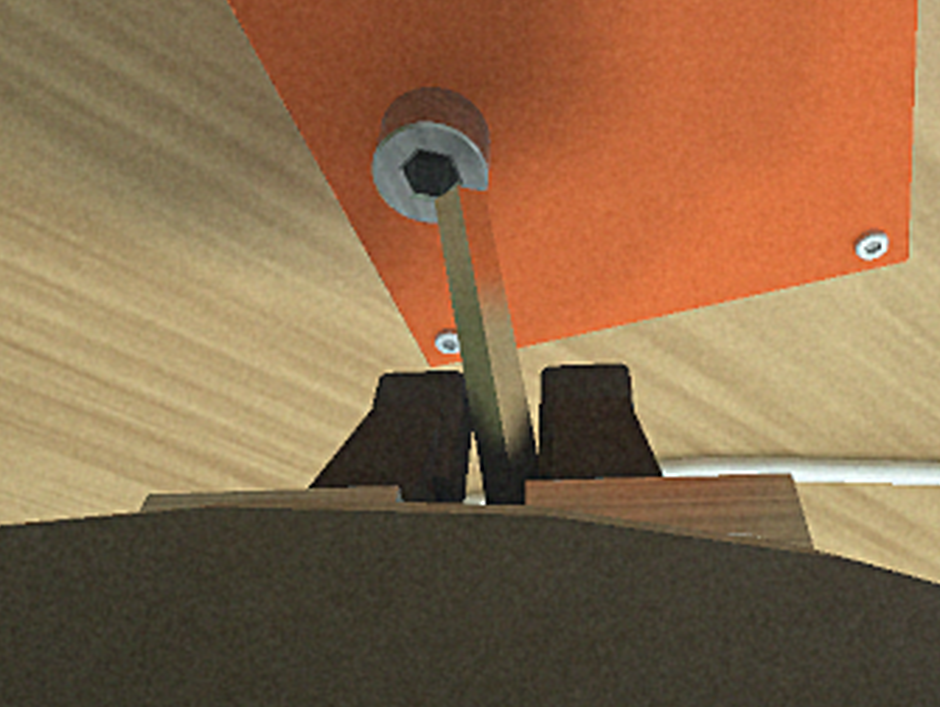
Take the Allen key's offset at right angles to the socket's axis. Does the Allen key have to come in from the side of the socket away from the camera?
No

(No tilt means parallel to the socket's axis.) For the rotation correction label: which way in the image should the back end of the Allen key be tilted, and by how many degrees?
Left, 13°

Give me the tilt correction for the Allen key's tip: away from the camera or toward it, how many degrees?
Away from the camera, 17°

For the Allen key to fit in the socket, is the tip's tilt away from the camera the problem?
No

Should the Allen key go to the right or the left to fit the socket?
It should go to the left.

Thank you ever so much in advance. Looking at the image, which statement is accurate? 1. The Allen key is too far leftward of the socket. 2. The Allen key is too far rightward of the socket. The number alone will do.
2

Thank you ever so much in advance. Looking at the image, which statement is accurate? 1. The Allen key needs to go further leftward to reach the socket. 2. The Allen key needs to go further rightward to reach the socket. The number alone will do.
1

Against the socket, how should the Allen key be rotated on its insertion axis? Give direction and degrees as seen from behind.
Anticlockwise 13°
